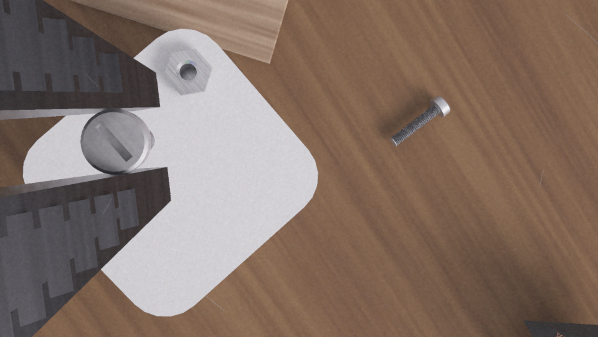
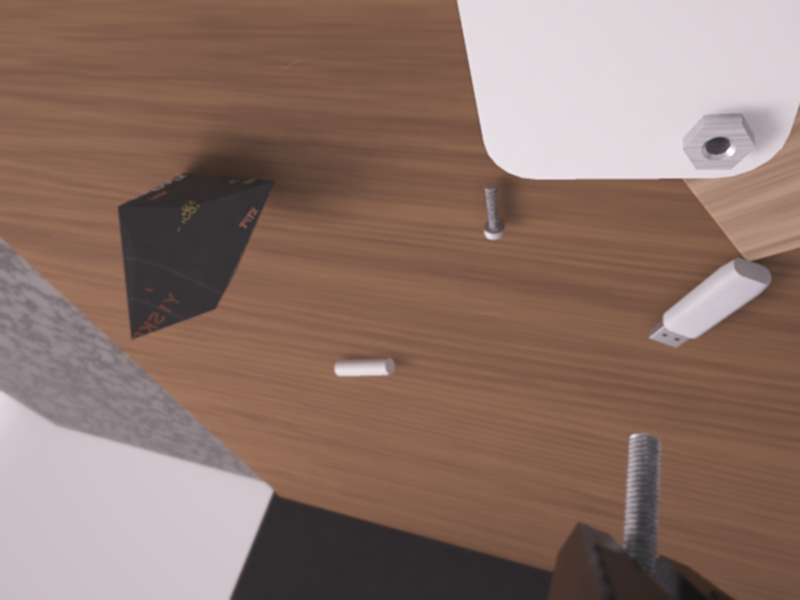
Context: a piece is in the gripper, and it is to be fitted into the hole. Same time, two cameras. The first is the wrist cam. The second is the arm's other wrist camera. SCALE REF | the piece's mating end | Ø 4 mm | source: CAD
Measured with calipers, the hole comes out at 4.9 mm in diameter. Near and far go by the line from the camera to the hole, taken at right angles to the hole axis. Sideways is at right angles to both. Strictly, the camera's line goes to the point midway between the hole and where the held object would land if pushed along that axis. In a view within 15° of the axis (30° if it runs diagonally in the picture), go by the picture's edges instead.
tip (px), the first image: (142, 140)
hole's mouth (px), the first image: (188, 71)
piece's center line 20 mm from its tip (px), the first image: (119, 141)
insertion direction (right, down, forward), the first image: [-0.14, -0.07, 0.99]
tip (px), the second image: (645, 439)
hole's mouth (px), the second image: (718, 148)
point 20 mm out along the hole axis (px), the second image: (719, 215)
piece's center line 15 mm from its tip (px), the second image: (639, 554)
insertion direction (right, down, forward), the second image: [0.28, -0.80, 0.52]
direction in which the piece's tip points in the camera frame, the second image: [0.27, -0.81, 0.52]
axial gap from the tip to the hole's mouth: 76.3 mm
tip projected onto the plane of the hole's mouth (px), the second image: (664, 94)
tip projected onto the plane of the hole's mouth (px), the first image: (177, 136)

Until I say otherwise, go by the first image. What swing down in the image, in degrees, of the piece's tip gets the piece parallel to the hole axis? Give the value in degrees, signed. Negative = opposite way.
-1

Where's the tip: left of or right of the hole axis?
left

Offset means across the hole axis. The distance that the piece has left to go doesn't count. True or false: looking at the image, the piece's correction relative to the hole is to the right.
True

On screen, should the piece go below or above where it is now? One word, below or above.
above

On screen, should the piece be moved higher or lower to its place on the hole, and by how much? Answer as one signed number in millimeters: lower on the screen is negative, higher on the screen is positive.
+18.5 mm

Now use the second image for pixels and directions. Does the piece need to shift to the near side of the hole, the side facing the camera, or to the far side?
far

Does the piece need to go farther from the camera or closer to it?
Farther from the camera, by 15.7 mm.
